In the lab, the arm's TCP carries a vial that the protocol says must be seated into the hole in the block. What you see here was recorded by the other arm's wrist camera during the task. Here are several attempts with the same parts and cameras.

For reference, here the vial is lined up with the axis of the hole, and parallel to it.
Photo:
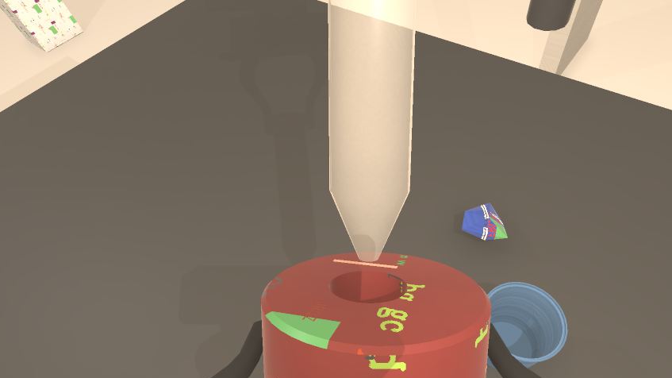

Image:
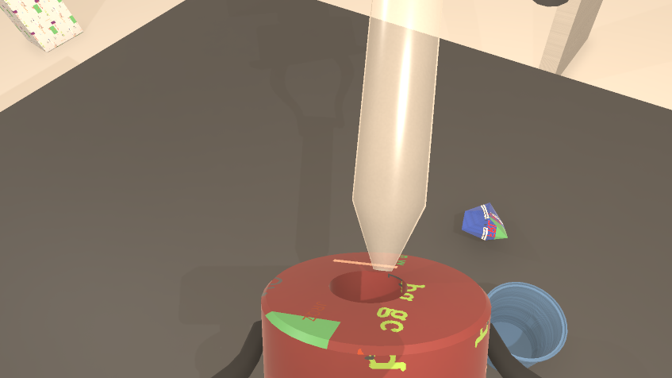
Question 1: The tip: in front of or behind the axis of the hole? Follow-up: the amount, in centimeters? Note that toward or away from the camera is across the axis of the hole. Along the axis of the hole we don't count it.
0.36 cm behind

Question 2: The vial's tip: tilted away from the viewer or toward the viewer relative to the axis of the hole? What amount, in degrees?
16 deg toward
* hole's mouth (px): [368, 285]
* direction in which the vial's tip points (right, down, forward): [-0.10, 0.99, -0.08]

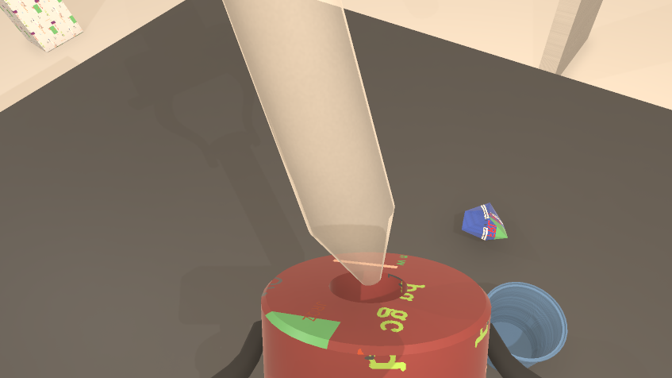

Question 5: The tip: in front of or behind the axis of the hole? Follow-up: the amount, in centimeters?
0.86 cm in front

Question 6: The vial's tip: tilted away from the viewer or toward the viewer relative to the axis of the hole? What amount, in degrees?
15 deg away
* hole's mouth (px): [368, 285]
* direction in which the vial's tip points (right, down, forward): [0.27, 0.87, 0.41]

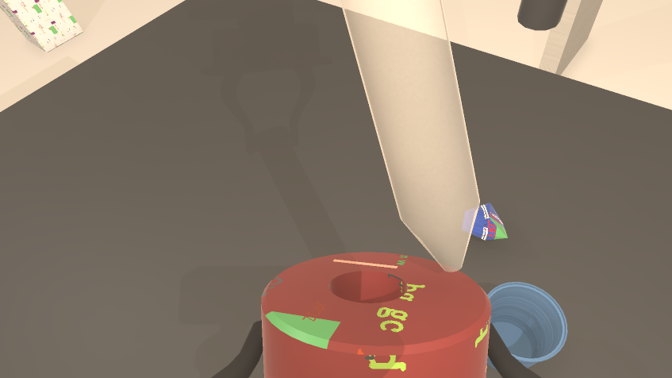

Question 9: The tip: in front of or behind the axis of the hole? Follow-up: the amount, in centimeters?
0.72 cm behind

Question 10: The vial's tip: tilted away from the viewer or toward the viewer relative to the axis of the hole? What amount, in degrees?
14 deg away
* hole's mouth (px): [368, 285]
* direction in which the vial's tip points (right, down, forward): [0.29, 0.88, 0.37]

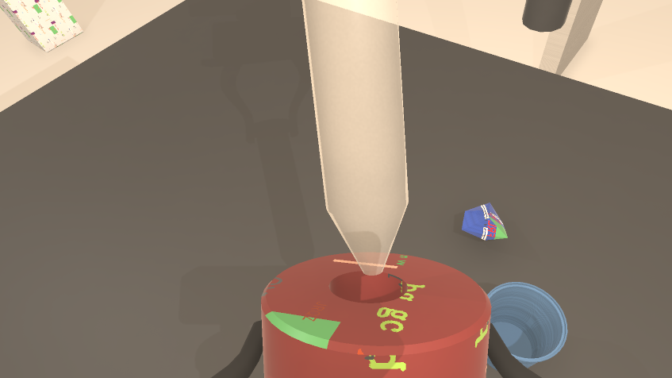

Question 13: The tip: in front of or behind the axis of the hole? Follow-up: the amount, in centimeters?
0.24 cm in front

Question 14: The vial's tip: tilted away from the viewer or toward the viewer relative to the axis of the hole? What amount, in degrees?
5 deg away
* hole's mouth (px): [368, 285]
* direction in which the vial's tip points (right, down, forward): [0.10, 0.96, 0.27]

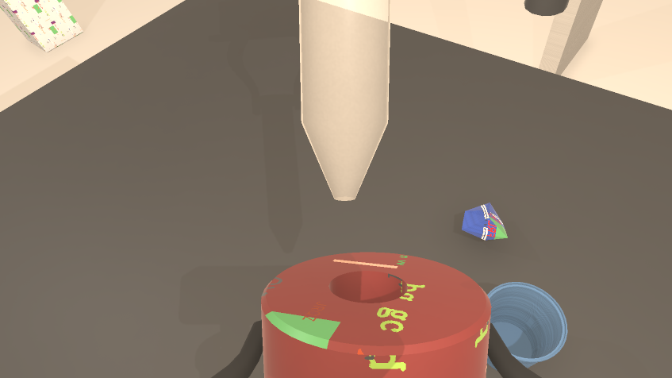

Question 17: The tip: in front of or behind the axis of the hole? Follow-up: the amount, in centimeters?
0.50 cm in front

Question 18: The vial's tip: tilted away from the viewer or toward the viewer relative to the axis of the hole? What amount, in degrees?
0 deg
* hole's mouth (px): [368, 285]
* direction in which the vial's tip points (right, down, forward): [0.00, 0.98, 0.20]
